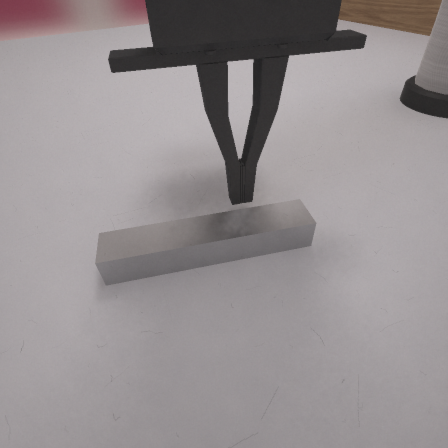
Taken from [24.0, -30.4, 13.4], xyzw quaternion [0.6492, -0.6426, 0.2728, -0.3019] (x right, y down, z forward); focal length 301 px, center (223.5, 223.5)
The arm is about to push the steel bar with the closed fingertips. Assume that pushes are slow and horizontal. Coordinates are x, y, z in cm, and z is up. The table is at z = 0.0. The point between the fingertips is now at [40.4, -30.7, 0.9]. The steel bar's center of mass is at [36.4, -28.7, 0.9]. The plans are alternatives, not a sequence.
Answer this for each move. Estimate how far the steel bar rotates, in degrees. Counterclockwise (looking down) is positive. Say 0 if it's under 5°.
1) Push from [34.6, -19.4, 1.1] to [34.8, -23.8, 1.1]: 0
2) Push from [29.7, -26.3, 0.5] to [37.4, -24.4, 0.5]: -29
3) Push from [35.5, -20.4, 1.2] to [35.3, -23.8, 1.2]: 0
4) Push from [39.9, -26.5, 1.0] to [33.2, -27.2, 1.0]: 38
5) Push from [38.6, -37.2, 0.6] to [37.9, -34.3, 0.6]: 0
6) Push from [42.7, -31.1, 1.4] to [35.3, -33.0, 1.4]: -30
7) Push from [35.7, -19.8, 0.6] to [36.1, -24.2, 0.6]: 0
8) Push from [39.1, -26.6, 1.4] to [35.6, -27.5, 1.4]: 19
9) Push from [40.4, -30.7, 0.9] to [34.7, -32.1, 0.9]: -35
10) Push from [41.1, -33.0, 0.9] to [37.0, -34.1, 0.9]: -17
